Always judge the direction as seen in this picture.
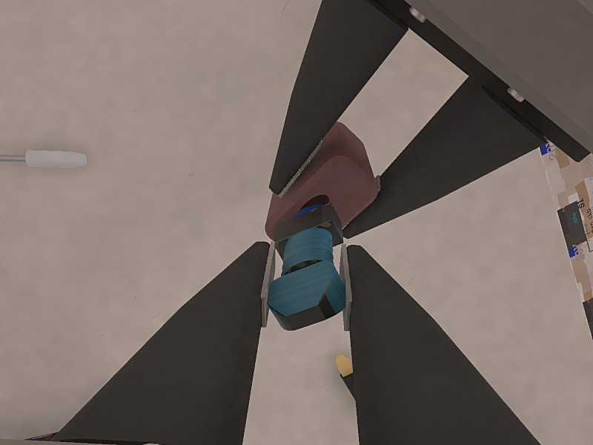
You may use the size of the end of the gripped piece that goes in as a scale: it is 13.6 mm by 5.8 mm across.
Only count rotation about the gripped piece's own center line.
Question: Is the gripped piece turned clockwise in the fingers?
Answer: no
